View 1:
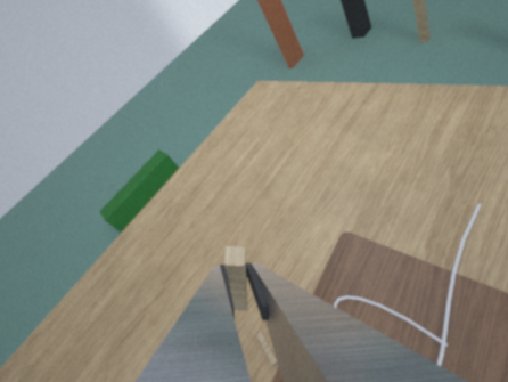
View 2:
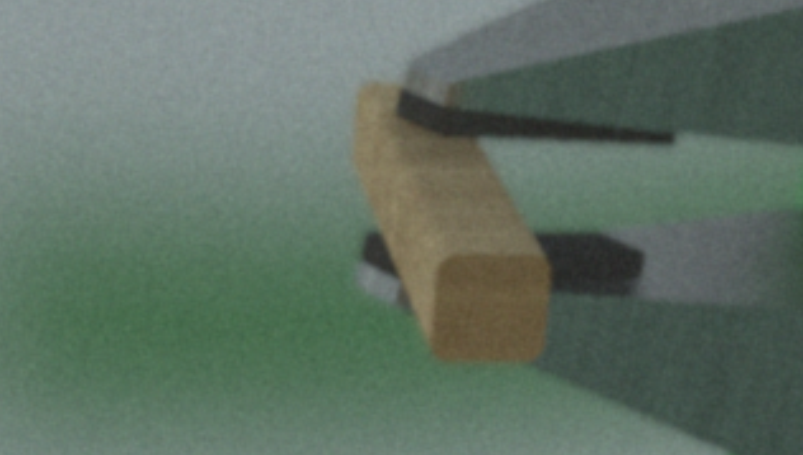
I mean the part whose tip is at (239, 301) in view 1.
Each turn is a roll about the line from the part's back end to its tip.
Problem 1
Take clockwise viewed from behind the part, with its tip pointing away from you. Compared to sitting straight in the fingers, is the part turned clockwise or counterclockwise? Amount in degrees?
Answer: 11° clockwise
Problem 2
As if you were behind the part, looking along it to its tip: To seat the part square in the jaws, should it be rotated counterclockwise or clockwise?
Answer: counterclockwise
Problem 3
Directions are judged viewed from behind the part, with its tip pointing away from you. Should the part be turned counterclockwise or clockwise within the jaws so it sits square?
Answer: counterclockwise
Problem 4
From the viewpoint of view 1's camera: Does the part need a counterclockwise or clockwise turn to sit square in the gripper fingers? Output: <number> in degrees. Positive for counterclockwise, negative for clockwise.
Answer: 11
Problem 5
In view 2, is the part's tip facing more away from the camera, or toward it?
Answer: toward
